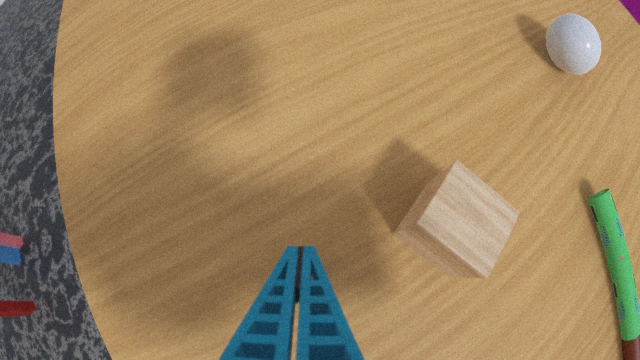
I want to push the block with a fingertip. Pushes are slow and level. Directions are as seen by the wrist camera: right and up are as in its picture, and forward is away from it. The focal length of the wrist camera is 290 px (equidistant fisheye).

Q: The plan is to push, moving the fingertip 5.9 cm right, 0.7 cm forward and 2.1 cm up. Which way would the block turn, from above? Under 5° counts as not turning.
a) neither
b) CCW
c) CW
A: c
